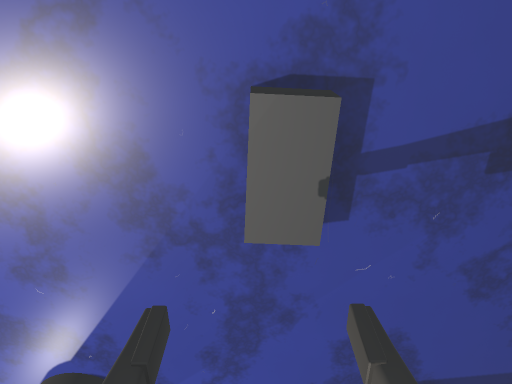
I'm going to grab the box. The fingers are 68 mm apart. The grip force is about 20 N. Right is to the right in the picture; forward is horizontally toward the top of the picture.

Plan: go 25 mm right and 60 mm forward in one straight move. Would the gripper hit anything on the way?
No.
